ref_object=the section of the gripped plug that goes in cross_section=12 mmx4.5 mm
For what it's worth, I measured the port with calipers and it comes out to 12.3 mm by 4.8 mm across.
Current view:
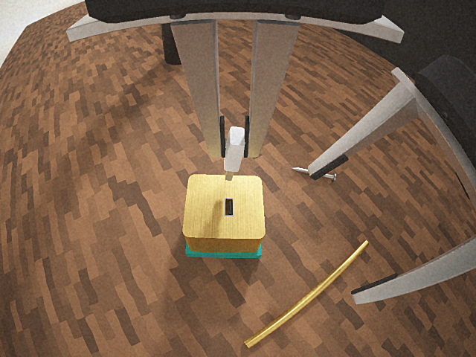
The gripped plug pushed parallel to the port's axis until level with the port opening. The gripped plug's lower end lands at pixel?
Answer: (227,184)

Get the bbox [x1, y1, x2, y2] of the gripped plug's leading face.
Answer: [224, 165, 231, 181]

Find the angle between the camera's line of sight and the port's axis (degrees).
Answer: 28

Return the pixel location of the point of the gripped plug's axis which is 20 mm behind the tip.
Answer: (233,152)

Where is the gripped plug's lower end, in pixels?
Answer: (228,173)

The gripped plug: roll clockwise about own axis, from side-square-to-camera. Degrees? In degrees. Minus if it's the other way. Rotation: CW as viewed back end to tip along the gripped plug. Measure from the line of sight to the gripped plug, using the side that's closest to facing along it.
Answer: -10

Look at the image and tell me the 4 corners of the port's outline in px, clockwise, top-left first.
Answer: (225,198), (232,198), (232,215), (225,215)

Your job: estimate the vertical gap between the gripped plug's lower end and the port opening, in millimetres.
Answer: 13

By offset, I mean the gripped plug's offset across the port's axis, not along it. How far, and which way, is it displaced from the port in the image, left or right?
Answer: 1 mm left

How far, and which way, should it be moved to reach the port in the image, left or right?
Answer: 1 mm right

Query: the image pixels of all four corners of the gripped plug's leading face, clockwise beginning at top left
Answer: (225,165), (231,166), (231,181), (224,180)

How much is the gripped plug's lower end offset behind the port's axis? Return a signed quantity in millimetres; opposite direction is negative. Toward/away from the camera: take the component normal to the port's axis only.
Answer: 18
